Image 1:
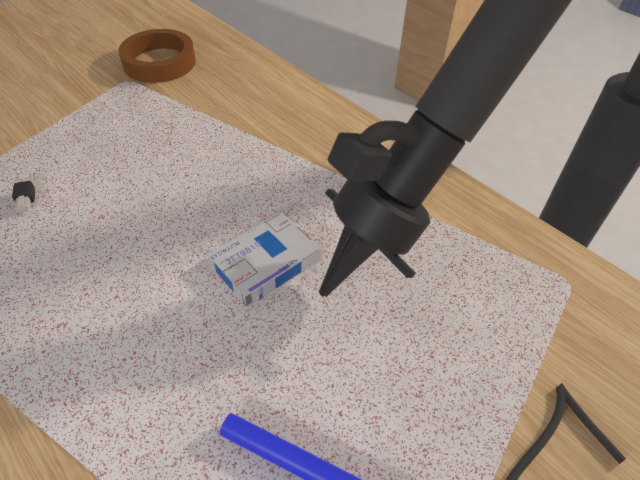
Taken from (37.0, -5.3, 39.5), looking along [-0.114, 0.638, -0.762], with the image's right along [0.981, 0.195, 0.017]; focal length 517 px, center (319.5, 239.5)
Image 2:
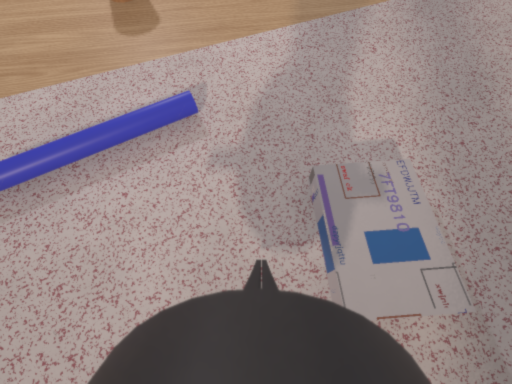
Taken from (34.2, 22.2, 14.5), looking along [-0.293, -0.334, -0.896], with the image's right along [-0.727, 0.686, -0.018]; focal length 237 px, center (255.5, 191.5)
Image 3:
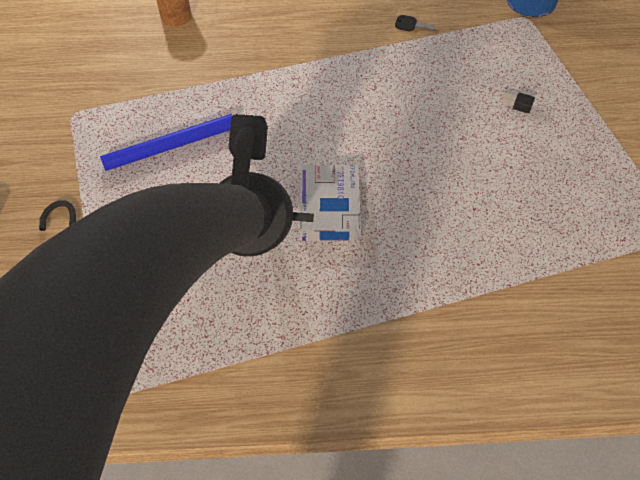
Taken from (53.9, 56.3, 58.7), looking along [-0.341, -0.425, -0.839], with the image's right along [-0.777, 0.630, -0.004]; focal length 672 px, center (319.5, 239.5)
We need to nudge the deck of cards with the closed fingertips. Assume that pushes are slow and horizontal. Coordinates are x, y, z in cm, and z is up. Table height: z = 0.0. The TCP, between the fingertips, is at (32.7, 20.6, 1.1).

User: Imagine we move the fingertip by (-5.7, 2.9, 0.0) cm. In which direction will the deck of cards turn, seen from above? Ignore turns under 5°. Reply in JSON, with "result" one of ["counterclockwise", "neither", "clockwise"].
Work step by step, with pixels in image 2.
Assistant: The push goes from (261, 265) to (367, 232).
In image 2, it goes mostly right.
The center of mass is at (376, 232).
The push's line passes through the center of mass.
Pushing right, through the center of mass, slides it with almost no turn.
Answer: {"result": "neither"}
